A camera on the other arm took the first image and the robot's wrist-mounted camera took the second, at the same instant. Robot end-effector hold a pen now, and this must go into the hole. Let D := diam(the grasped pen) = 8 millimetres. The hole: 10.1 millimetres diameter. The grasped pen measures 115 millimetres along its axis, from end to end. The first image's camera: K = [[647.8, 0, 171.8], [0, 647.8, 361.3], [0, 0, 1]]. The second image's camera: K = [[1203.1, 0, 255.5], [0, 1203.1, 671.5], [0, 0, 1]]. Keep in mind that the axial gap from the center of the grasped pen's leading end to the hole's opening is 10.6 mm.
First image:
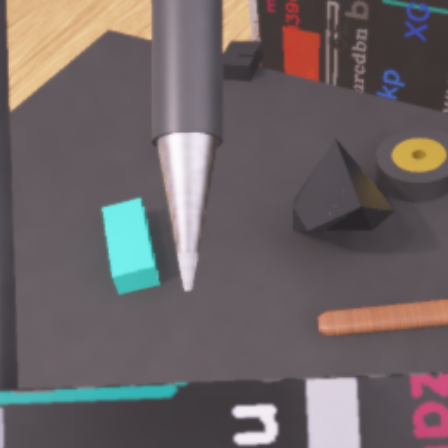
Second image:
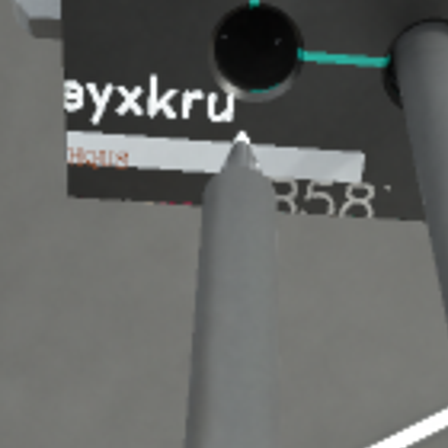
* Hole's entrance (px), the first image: (177, 383)
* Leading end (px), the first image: (187, 290)
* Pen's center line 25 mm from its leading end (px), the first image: (187, 67)
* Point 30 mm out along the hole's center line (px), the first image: (166, 106)
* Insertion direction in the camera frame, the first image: [0.04, 1.00, -0.04]
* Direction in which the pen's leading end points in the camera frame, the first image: [0.00, 1.00, 0.03]
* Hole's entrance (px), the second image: (256, 54)
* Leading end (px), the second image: (242, 135)
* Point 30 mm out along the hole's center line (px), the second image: (263, 188)
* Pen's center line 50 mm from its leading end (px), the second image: (234, 378)
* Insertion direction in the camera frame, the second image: [-0.03, -0.79, 0.62]
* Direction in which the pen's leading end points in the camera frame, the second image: [0.01, -0.74, 0.68]
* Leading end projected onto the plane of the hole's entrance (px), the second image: (240, 91)
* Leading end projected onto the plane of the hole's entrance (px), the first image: (191, 383)
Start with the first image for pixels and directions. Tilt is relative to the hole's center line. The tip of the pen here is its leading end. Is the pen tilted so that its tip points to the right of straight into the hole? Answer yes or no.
no
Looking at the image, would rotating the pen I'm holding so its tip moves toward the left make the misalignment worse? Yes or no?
Yes
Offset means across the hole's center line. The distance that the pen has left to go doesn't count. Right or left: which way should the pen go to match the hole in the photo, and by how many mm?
Left, 2 mm
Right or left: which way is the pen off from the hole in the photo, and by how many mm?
Right, 2 mm
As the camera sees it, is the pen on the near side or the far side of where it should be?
the far side
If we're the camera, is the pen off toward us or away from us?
away from us
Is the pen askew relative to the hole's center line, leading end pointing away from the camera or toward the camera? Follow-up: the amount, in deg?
Away, 4.2 degrees
